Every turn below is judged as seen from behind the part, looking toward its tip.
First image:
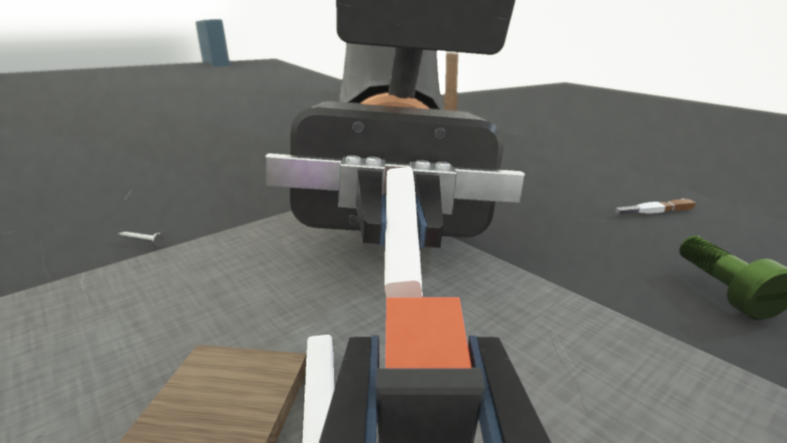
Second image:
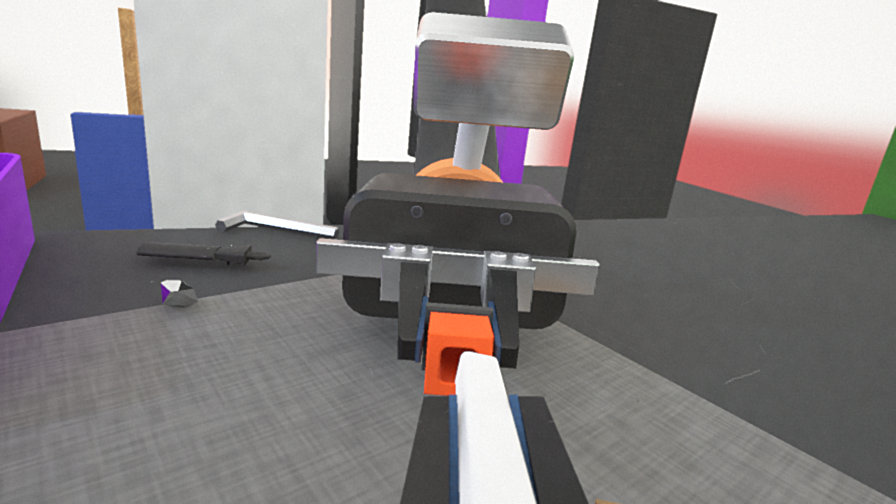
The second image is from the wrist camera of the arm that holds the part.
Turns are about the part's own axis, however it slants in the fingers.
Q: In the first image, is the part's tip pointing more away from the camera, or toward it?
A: Toward

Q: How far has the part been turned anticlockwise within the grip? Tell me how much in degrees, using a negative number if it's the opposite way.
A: -12

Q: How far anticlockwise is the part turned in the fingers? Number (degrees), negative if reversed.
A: -12
